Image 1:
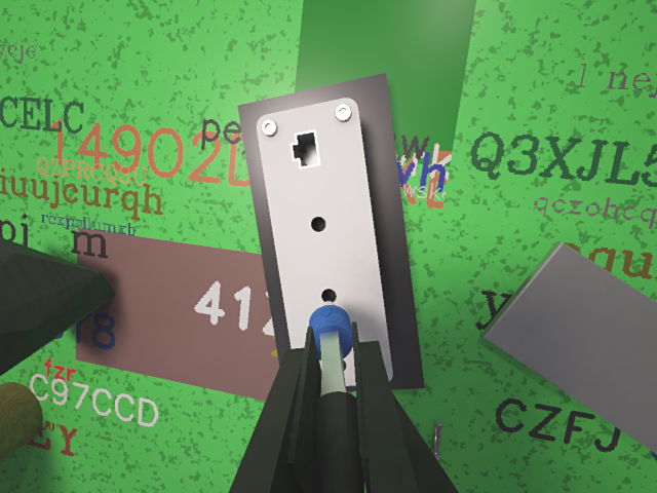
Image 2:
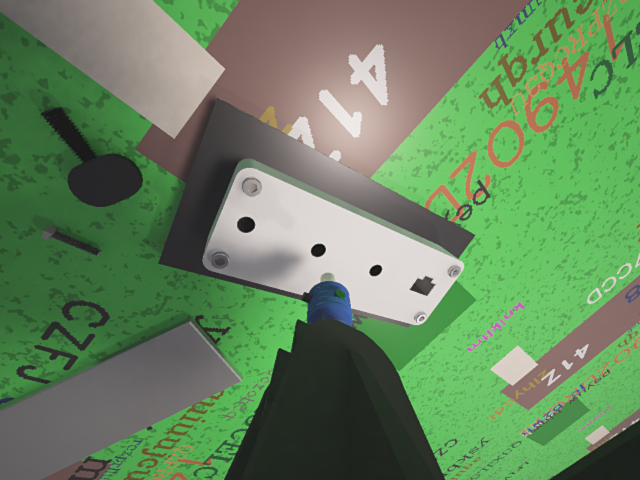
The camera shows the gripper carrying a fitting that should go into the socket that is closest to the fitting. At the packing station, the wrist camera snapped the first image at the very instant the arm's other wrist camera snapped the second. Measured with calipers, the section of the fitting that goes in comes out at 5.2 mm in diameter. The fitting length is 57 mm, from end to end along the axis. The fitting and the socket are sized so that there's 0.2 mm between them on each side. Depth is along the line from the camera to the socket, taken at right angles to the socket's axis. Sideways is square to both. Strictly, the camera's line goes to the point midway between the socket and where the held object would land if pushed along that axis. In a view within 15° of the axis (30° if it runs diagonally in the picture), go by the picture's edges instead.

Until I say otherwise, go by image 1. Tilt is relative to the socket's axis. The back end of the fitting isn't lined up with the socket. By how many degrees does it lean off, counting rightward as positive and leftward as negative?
+14°
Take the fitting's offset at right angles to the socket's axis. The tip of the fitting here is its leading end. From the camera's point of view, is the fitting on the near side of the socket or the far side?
The near side.
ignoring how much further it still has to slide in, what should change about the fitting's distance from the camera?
make it farther
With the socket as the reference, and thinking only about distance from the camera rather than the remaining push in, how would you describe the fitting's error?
Closer to the camera than the target
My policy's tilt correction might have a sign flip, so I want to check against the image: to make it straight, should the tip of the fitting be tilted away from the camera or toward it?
The tip should be tilted away from the camera.
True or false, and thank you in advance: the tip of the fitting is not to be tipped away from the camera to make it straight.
False
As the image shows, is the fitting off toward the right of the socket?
Yes
